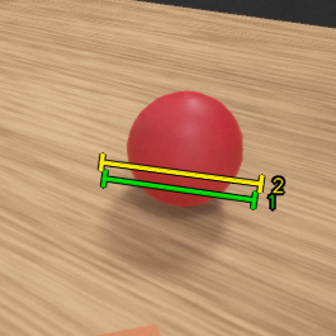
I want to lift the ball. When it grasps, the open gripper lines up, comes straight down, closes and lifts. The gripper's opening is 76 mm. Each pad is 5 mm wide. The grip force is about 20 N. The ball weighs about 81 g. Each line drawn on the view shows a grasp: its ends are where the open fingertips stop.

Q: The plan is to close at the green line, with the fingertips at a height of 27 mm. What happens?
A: A finger catches its edge, and pushes it aside.
